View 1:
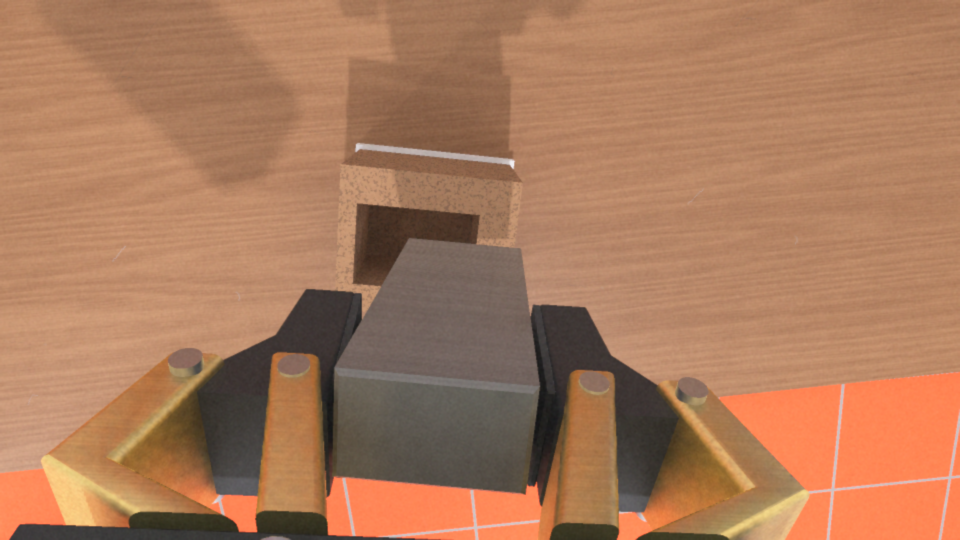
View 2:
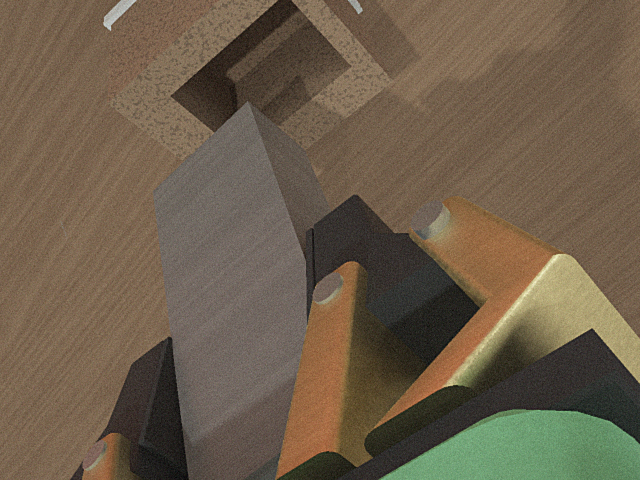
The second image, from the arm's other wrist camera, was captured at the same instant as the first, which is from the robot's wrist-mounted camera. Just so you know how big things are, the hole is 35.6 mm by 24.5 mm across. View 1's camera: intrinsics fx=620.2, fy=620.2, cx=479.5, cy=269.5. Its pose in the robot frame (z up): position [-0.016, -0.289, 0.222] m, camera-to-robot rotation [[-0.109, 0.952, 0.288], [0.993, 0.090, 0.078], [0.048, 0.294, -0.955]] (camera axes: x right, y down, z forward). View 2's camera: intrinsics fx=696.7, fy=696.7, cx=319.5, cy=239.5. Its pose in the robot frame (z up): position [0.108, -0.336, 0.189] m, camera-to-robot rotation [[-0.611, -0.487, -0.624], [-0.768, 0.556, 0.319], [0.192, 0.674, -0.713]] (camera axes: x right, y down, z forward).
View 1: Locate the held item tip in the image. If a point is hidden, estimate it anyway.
(462, 275)

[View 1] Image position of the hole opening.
(415, 249)

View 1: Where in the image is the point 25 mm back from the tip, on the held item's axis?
(456, 308)

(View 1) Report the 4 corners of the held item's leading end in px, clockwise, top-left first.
(412, 240), (517, 250), (511, 309), (409, 299)

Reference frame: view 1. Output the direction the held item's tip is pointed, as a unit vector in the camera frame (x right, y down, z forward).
[0.03, -0.29, 0.96]

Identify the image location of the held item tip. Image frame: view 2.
(228, 168)

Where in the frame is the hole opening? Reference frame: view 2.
(261, 81)

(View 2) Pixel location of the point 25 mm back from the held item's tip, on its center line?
(248, 239)

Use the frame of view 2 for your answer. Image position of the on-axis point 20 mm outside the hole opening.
(274, 128)

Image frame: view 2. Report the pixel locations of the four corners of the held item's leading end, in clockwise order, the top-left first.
(158, 188), (247, 104), (298, 148), (212, 225)

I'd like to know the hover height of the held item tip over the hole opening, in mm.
21

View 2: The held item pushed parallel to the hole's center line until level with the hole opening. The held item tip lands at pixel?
(220, 116)

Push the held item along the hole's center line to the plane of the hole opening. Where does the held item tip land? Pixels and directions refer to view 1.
(461, 254)

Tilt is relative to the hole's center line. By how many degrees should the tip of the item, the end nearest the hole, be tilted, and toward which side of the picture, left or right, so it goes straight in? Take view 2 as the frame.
4° to the right

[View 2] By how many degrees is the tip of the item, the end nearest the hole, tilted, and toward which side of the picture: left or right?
4° to the left

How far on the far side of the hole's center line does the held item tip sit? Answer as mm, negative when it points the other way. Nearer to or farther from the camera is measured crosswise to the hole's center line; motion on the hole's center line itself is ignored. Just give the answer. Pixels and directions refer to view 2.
7

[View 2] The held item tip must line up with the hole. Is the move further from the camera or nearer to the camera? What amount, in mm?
7 mm nearer

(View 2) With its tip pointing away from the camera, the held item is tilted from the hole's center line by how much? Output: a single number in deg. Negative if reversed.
2

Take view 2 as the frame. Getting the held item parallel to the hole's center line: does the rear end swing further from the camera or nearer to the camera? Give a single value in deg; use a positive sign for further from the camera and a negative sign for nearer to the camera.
2

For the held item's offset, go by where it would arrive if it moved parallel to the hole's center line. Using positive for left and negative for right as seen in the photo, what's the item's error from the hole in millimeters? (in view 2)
+11 mm

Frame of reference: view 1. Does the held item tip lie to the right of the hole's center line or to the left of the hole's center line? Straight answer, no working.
Right

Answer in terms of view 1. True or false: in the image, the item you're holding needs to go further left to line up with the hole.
True
